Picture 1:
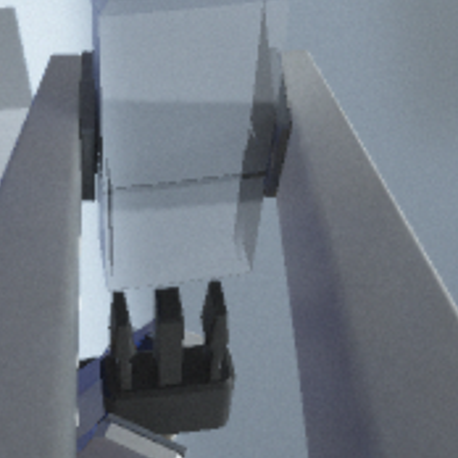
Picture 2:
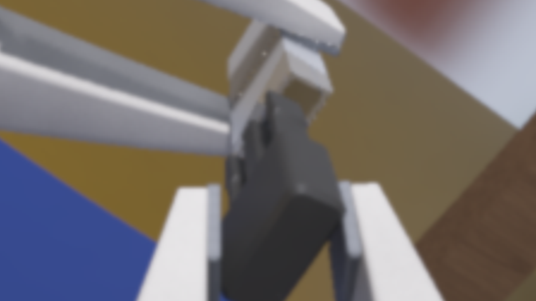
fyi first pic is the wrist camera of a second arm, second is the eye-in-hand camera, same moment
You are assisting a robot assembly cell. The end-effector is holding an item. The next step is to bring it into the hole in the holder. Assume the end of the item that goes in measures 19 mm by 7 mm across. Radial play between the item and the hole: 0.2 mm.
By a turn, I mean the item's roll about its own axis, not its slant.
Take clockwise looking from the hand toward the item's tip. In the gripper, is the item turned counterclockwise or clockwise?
Clockwise
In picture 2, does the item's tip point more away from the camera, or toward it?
Away
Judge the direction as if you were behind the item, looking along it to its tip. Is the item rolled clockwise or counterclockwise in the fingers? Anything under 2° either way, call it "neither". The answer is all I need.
Clockwise
